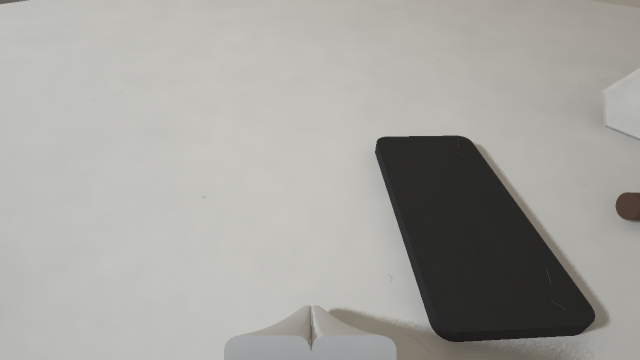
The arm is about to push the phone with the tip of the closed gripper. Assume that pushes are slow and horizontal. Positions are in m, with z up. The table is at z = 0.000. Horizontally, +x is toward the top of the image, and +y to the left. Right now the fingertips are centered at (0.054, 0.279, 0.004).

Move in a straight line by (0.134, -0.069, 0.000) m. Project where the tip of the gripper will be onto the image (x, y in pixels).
(409, 145)

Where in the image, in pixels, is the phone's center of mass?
(456, 210)

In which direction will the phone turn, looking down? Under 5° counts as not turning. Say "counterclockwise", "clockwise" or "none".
clockwise
